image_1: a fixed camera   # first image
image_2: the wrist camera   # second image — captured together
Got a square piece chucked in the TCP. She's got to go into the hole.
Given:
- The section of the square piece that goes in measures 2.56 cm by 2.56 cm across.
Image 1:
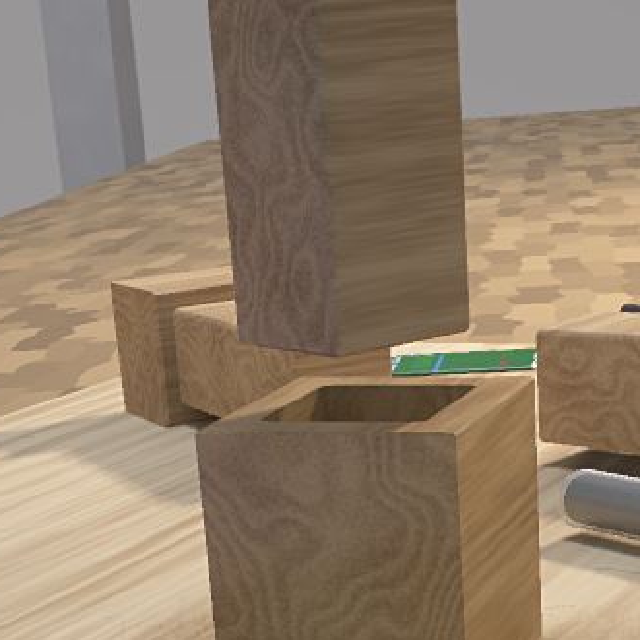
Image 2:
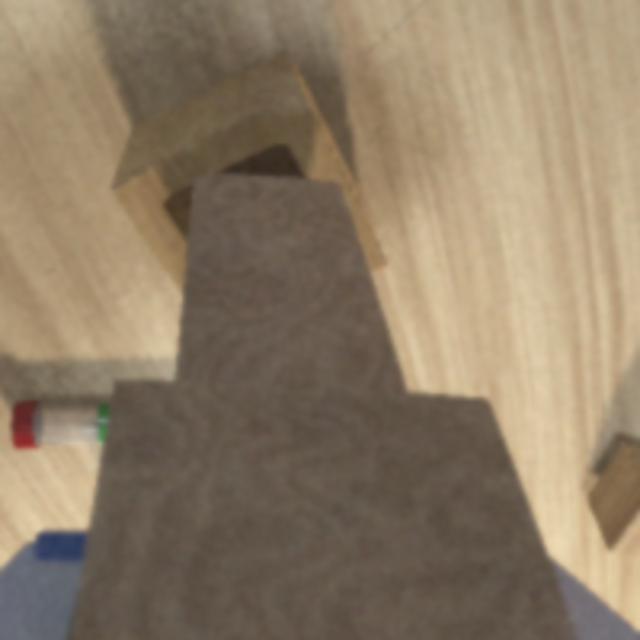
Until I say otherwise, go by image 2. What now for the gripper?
Turn the square piece 31° anticlockwise, as seen from its tail end. Shift the square piece 2 mm to the left and 1 mm further from the camera. Then slide it straight in.
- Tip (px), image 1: [353, 337]
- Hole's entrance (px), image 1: [370, 402]
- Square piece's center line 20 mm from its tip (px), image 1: [344, 197]
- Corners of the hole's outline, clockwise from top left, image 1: [256, 421], [322, 385], [479, 385], [424, 422]
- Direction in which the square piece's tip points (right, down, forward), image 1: [0.08, 0.92, 0.38]
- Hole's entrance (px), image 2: [253, 225]
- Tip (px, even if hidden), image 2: [263, 240]
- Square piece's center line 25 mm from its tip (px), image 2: [269, 305]
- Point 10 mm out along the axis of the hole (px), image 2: [255, 246]
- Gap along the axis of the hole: 10 mm
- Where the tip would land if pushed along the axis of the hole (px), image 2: [261, 220]
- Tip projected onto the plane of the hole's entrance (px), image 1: [358, 403]

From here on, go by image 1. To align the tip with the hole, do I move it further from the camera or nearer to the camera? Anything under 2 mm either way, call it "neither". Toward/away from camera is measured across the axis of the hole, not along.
neither

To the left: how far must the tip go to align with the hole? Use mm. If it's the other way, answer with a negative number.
-2

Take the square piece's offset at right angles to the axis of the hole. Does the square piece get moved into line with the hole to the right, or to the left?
right
